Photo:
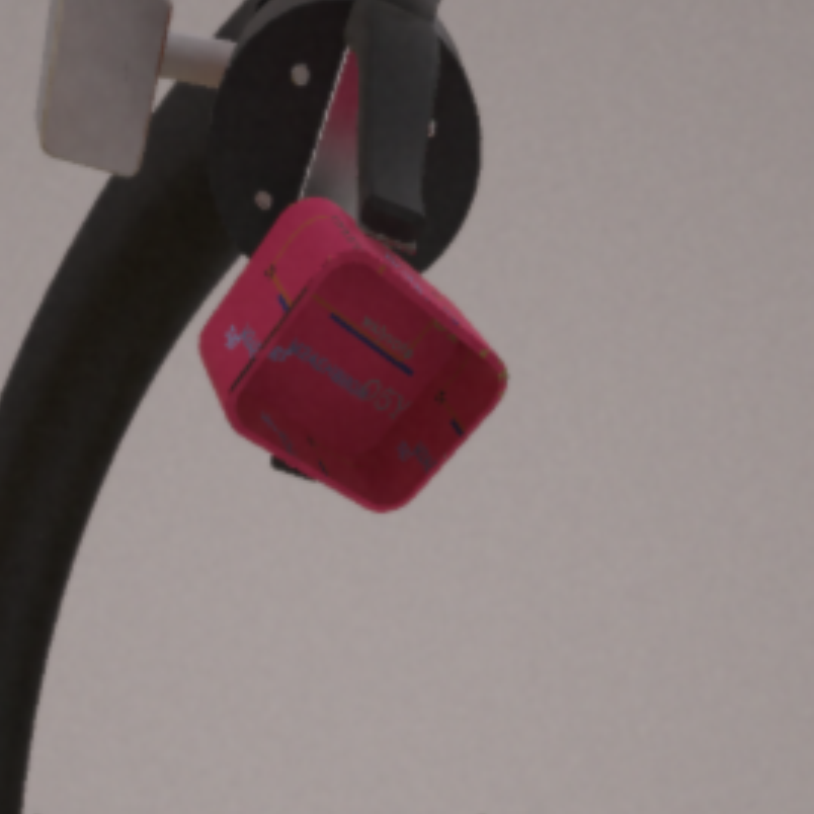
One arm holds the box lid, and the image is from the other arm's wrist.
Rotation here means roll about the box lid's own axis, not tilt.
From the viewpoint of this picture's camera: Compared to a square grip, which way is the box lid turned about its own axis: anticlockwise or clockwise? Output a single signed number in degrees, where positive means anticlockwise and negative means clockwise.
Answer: -21

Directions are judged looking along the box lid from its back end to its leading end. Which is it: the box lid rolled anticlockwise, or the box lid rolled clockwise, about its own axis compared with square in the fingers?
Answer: anticlockwise

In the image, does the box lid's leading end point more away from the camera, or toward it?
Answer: toward

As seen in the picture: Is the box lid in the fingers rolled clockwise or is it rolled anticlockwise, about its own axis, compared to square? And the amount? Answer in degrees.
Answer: 21° clockwise
